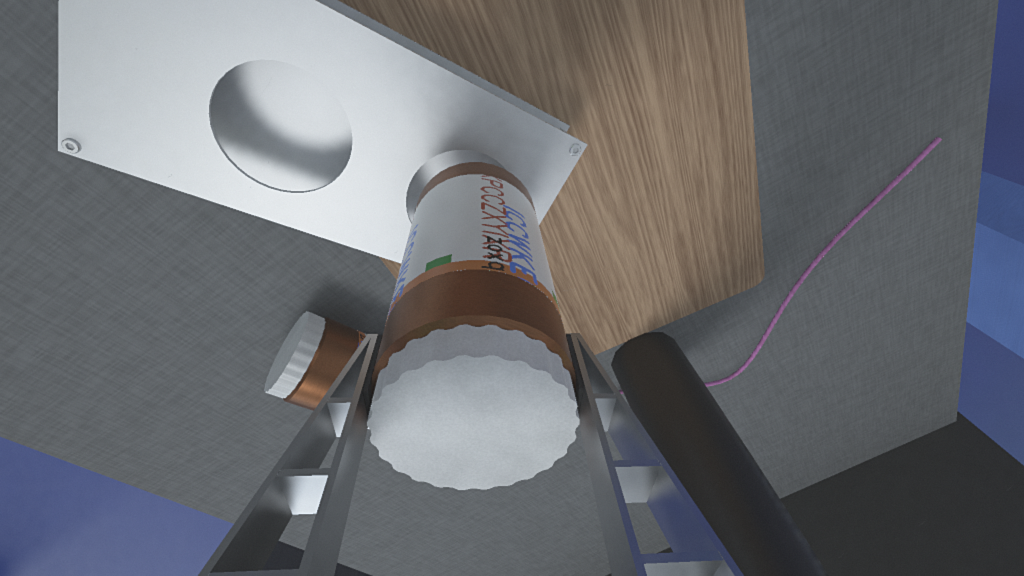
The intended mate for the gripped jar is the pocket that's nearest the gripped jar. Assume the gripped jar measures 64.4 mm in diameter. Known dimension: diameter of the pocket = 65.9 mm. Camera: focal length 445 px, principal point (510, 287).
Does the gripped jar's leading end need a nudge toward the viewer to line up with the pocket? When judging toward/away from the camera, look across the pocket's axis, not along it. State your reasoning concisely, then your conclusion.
Leading end at (476, 218), pocket at (462, 204)
Gap along the axis ≈ 25.1 mm
Pushed straight in, it lands at (471, 199)
Its miss has a component of 3.8 px toward the viewer
Scale that way ≈ 1.56 px/mm
Offset = 3.8 / 1.56 = 2.4 mm
So: no
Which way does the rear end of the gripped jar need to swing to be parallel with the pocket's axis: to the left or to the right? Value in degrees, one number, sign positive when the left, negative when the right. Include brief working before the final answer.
Leading end at (476, 218)
50 mm back along its center line: (475, 267)
If it were straight, that would be at (487, 268)
The difference has a component of 11.5 px to the left
At about 2.2 px/mm, that's 11.5 / 2.2 = 5.2 mm
Its rear end leans asin(5.2 / 50) = 6° that way, so its leading end points to the right
So: -6
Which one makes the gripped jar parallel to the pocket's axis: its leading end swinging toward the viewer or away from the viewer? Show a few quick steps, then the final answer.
Leading end at (476, 218)
50 mm back along its center line: (475, 267)
If it were straight, that would be at (487, 268)
The difference has a component of 2.8 px toward the viewer
At about 1.83 px/mm, that's 2.8 / 1.83 = 1.5 mm
Its rear end leans asin(1.5 / 50) = 2° that way, so its leading end points away from the viewer
So: toward
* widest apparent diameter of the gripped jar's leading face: 111 px
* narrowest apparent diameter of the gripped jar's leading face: 100 px
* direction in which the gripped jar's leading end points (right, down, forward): [-0.06, -0.58, 0.82]
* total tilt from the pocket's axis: 6°
